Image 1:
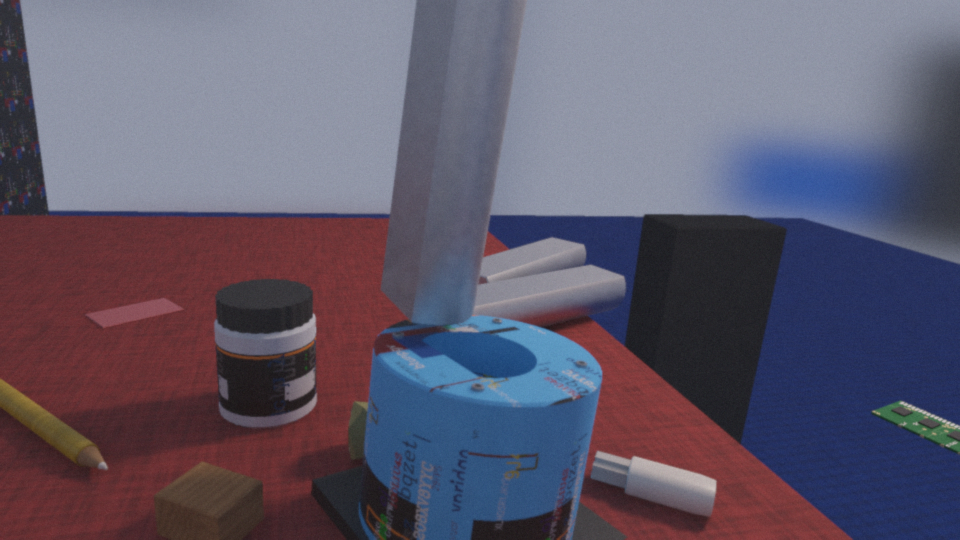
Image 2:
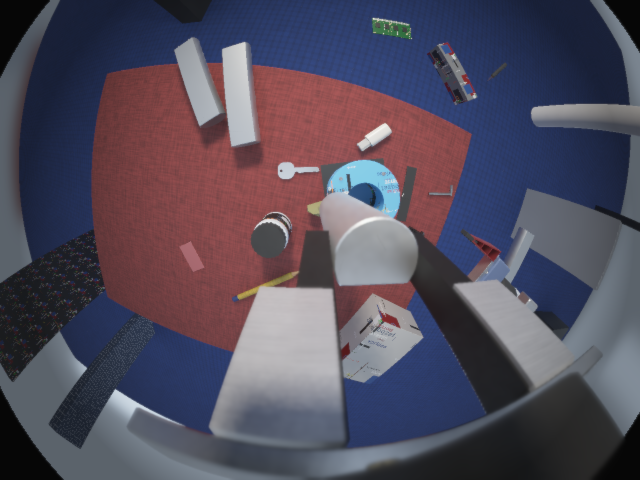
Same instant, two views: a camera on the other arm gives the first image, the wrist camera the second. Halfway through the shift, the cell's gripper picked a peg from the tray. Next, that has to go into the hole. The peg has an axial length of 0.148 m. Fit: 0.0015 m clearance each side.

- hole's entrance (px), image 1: [477, 352]
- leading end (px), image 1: [422, 306]
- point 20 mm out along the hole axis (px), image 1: [484, 300]
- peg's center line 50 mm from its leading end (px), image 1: [440, 180]
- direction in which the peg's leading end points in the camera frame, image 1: [-0.16, 0.95, 0.28]
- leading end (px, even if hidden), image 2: [338, 210]
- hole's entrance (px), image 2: [365, 202]
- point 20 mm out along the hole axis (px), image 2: [368, 204]
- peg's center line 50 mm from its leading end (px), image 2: [345, 219]
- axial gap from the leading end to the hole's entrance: 8.0 mm
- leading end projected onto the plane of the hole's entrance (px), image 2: [337, 209]
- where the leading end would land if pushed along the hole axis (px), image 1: [420, 325]
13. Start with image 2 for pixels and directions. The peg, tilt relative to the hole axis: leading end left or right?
left
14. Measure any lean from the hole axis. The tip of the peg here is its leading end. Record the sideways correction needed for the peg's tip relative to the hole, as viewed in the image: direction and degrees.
Right, 3°
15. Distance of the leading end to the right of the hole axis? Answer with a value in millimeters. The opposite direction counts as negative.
-30.7
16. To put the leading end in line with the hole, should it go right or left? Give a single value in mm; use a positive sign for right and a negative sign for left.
30.7
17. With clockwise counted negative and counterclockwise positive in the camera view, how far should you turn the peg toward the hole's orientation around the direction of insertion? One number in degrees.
+10°
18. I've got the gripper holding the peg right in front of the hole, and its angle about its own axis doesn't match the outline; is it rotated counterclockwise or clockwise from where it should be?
It's rotated 10° clockwise from where it should be.
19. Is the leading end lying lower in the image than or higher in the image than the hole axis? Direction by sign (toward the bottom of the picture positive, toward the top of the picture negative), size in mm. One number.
8.6
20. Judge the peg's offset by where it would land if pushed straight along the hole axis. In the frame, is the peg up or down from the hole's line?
It's down from the line in the frame.
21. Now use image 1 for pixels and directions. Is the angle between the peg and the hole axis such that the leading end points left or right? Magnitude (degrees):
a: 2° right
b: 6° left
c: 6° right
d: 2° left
d
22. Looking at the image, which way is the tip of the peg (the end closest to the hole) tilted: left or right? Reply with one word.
left
